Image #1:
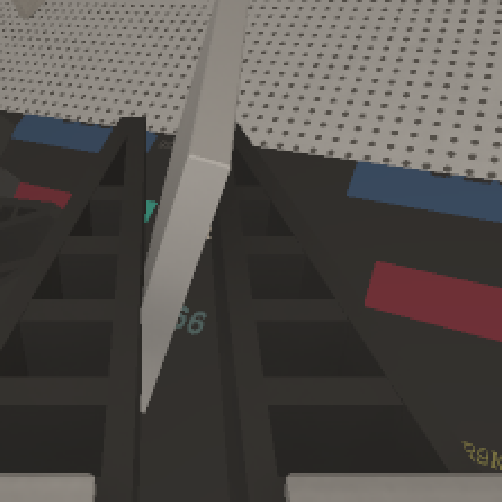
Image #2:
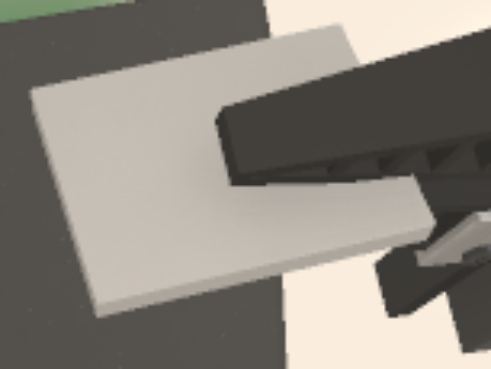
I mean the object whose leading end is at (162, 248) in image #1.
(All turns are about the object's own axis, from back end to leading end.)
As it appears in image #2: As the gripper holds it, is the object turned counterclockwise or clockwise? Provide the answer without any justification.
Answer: counterclockwise

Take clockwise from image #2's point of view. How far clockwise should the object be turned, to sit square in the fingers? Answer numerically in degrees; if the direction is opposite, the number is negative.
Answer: 10
